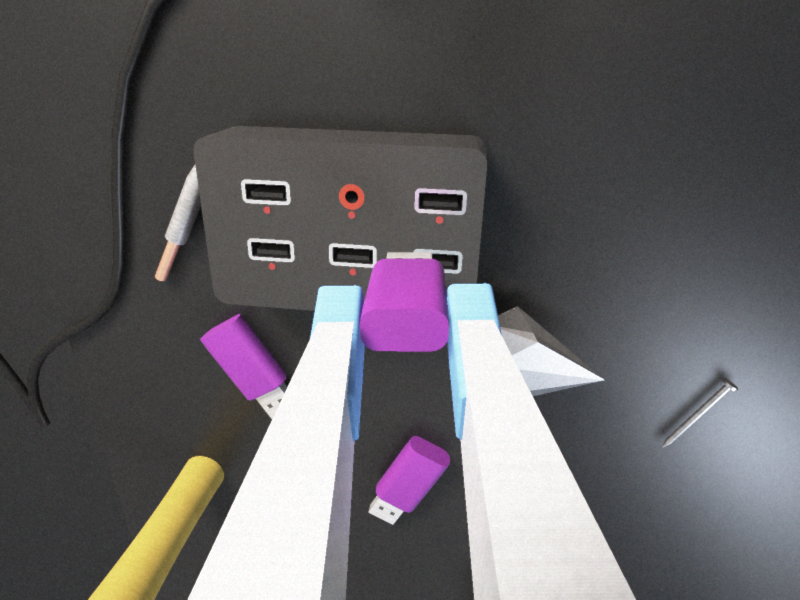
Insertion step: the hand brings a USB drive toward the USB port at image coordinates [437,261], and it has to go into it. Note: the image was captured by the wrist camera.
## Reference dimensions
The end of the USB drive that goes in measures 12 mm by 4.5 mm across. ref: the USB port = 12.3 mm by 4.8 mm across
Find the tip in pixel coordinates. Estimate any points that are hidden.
(409, 259)
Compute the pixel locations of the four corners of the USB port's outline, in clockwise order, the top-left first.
(416, 252), (458, 254), (457, 270), (416, 267)
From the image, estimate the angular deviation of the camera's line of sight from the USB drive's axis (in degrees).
20°
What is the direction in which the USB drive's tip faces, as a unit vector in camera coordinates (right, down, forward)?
[0.04, -0.40, 0.91]
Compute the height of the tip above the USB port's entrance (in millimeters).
11.8 mm
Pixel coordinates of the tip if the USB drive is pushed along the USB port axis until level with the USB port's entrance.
(414, 245)
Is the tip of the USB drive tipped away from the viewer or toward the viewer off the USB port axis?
away
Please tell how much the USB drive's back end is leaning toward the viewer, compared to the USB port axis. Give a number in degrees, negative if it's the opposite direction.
+3
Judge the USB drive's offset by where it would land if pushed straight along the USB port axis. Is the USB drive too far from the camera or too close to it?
Too close to the camera, by 3.1 mm.
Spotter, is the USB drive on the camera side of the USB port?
Yes
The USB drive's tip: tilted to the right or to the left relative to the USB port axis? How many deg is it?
left, 5°
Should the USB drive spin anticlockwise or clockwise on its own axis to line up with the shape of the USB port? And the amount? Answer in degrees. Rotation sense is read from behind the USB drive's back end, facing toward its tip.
clockwise, 2°
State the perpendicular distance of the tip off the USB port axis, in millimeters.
8.2 mm
